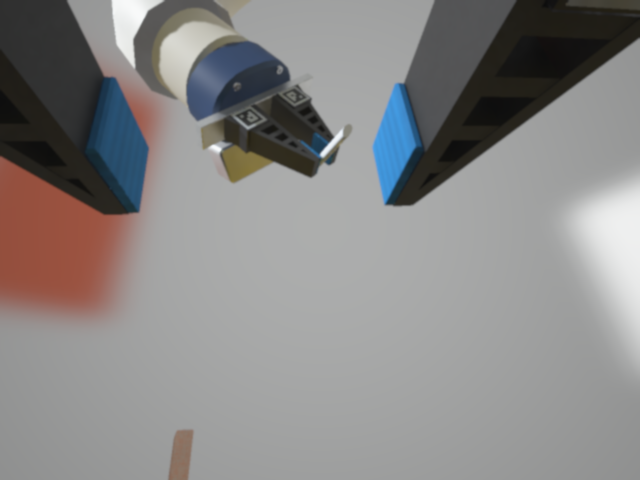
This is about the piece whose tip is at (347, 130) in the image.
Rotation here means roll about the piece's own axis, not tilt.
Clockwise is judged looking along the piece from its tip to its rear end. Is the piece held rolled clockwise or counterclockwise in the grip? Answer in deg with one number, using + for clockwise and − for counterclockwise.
-18
